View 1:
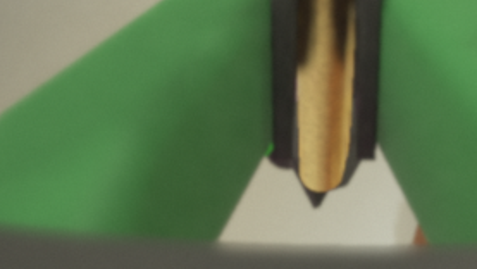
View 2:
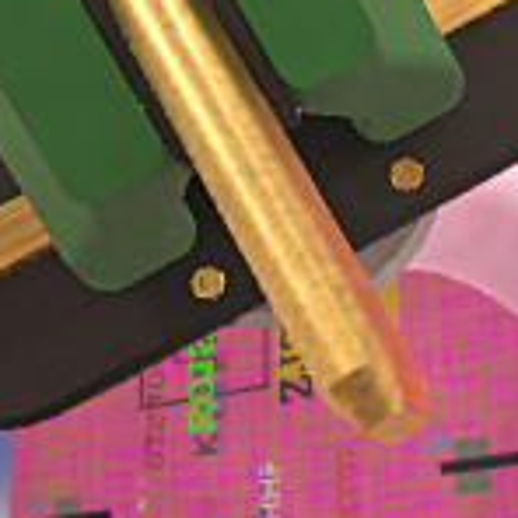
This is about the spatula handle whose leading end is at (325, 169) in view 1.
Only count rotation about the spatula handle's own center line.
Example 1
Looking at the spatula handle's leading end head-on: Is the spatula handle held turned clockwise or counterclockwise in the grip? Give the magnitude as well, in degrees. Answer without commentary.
11° counterclockwise

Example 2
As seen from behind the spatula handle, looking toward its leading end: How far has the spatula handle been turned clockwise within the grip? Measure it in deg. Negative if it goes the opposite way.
+11

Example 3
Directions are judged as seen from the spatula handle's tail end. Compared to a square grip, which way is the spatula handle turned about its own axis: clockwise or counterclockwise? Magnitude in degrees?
11° clockwise
